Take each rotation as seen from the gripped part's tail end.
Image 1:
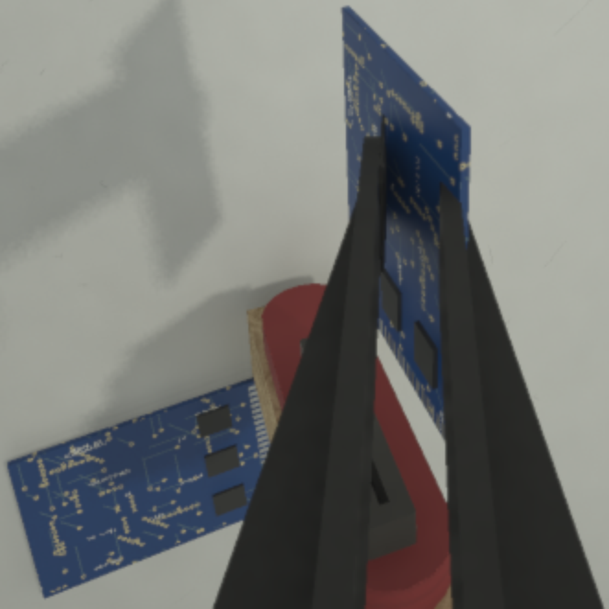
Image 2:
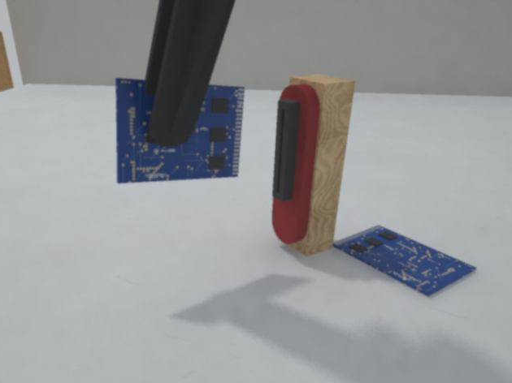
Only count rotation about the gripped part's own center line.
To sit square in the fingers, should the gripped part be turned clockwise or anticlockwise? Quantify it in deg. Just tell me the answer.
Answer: 27° clockwise
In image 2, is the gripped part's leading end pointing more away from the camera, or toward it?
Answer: Away
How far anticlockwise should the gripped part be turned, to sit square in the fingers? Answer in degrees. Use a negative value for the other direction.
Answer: -27
